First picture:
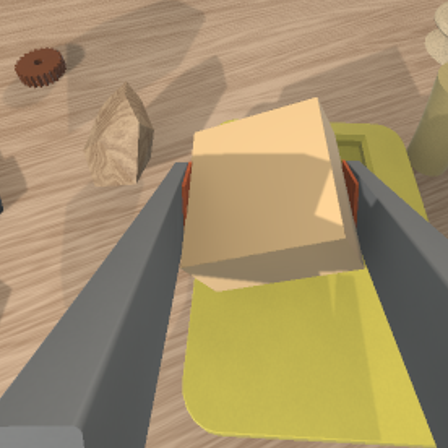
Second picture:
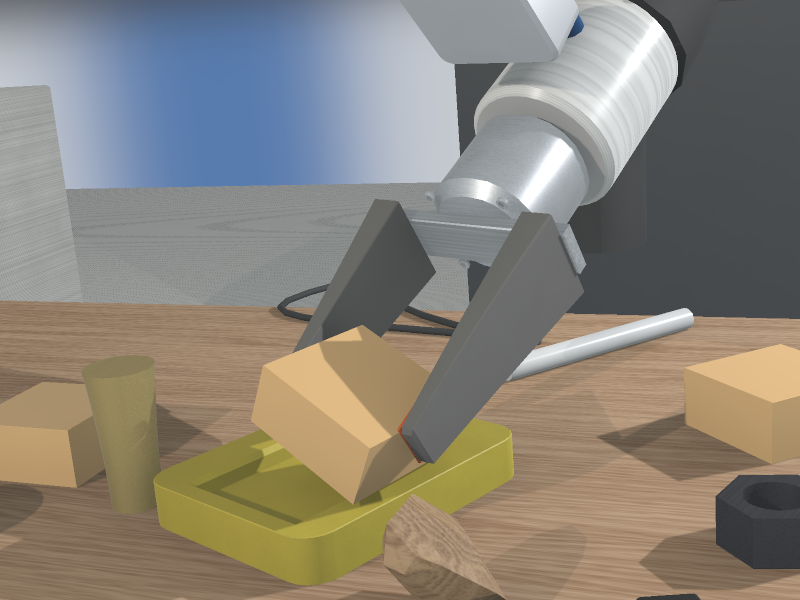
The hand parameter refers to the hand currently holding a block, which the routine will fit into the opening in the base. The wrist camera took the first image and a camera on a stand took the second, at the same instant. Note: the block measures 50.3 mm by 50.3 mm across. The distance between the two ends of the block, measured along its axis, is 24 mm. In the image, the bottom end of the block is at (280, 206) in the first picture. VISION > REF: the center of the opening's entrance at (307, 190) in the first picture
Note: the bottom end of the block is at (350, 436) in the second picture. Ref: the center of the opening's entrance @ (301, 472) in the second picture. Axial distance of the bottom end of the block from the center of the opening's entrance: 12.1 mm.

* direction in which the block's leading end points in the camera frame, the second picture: [-0.24, 0.83, 0.51]
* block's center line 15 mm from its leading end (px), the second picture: (359, 402)
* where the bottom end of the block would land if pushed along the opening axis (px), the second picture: (353, 467)
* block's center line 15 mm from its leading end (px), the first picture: (265, 187)
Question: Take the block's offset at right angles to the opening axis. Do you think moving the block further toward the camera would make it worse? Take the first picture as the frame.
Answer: Yes
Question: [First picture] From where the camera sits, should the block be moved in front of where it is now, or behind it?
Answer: behind
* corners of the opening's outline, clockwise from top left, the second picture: (192, 482), (306, 432), (410, 463), (296, 520)
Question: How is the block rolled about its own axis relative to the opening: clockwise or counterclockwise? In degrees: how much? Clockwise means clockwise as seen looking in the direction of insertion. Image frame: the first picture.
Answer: 3° counterclockwise
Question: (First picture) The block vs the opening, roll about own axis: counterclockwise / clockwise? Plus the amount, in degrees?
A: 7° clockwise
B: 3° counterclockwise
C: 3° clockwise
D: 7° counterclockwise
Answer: B
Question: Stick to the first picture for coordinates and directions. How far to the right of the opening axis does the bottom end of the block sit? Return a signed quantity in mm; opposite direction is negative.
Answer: -9.0
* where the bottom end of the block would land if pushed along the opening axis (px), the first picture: (278, 221)
